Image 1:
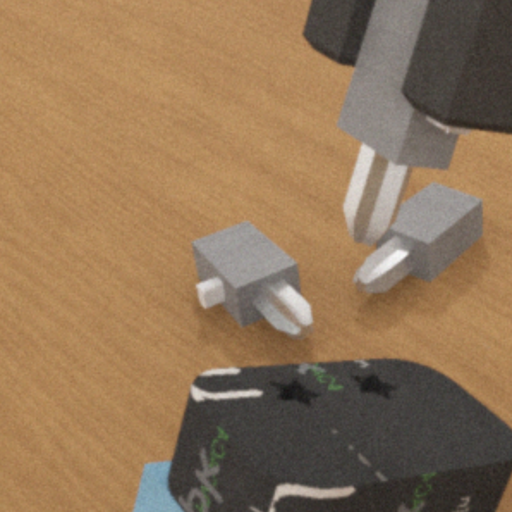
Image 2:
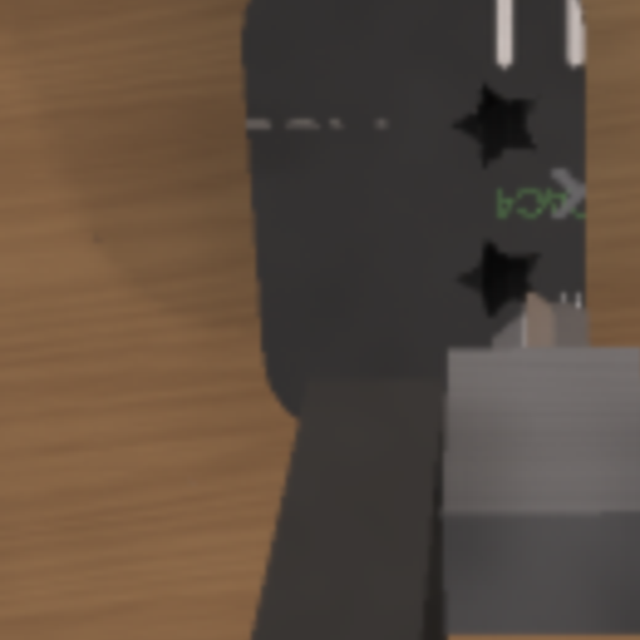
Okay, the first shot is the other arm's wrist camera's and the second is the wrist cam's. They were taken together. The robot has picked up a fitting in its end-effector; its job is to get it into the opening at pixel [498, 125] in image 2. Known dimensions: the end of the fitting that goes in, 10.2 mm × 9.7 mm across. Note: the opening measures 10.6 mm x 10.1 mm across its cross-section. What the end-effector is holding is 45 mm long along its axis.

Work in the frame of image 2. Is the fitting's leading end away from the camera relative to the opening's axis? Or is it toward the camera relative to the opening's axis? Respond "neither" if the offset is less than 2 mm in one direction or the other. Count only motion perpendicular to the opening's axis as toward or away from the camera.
Away
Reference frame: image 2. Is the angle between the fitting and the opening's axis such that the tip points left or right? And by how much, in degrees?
0°
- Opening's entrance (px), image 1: [295, 392]
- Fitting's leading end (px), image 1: [362, 240]
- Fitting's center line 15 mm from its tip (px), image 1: [386, 164]
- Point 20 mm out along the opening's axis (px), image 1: [324, 298]
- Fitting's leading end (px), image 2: [544, 316]
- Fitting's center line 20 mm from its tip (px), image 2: [545, 417]
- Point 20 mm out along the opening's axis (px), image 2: [495, 196]
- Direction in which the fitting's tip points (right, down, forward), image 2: [0.02, -0.34, 0.94]
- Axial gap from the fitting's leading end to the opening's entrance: 29.3 mm
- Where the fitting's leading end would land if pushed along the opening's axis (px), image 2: [543, 198]
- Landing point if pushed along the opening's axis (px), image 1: [319, 375]
